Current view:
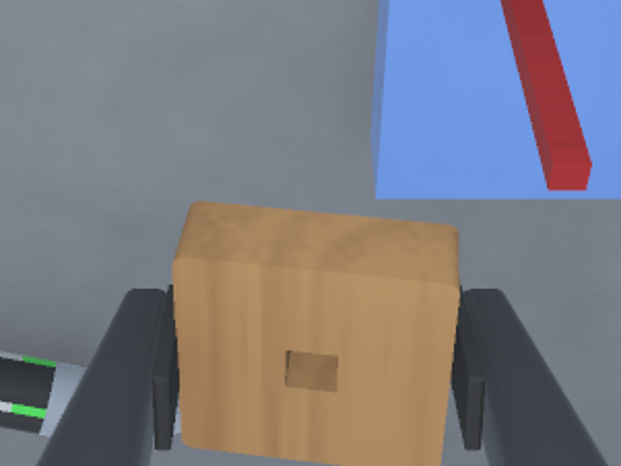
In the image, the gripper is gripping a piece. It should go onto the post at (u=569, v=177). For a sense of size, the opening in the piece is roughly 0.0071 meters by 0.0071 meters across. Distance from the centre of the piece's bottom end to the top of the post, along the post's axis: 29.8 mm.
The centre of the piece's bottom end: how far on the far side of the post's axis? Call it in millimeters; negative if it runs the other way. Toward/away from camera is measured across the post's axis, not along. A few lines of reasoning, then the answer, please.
Leading end at (319,309), post at (569,177)
Gap along the axis ≈ 29.8 mm
Pushed straight on, it lands at (315,157)
Its miss has a component of 52.9 px closer to the camera
Scale that way ≈ 4.12 px/mm
Offset = 52.9 / 4.12 = 12.8 mm
=> -12.8

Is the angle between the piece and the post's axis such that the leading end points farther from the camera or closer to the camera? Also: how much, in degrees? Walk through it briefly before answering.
Leading end at (319,309)
10 mm back along its center line: (312,365)
If it were straight, that would be at (321,371)
The difference has a component of 6.6 px closer to the camera
At about 4.4 px/mm, that's 6.6 / 4.4 = 1.5 mm
Its tail end leans asin(1.5 / 10) = 9° that way, so its leading end points farther from the camera
=> 9° farther

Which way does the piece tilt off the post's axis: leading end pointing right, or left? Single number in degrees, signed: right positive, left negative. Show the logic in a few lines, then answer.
Leading end at (319,309)
10 mm back along its center line: (312,365)
If it were straight, that would be at (321,371)
The difference has a component of 7.4 px left
At about 7.24 px/mm, that's 7.4 / 7.24 = 1.0 mm
Its tail end leans asin(1.0 / 10) = 6° that way, so its leading end points right
=> +6
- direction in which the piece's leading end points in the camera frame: [0.13, -0.47, 0.87]
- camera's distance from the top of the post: 19.6 cm
